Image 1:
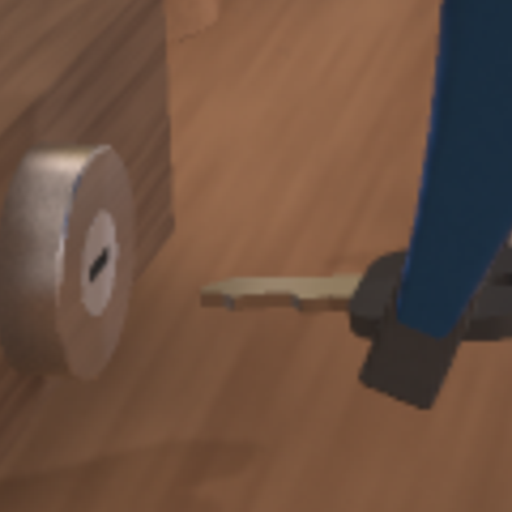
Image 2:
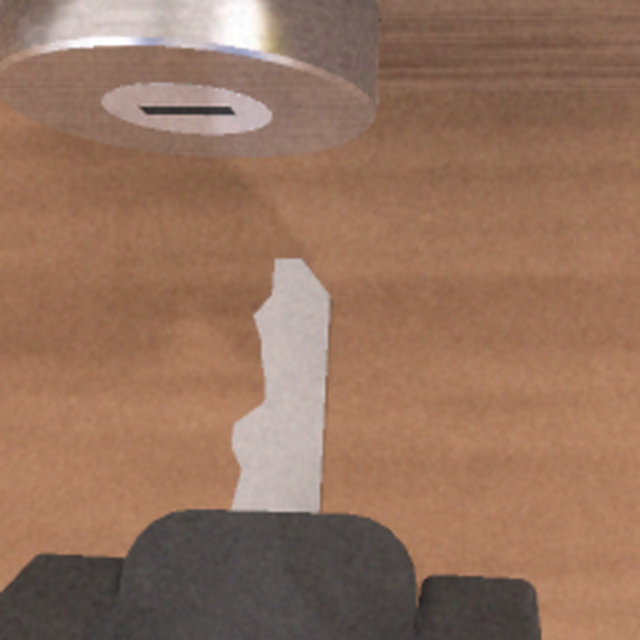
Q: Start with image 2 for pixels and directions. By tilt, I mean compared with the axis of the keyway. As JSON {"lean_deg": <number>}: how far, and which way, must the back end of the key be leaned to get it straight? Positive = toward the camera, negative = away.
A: {"lean_deg": -7}
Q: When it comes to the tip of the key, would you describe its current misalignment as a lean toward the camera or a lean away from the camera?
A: Away
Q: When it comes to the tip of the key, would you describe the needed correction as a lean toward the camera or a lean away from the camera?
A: Toward
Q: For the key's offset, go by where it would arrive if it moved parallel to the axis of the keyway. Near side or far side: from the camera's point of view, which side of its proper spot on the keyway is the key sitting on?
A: Far side
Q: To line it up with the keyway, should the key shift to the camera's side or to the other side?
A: the camera's side
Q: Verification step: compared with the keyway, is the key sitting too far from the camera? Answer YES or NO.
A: YES
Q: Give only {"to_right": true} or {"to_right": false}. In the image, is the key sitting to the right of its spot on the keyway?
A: {"to_right": true}
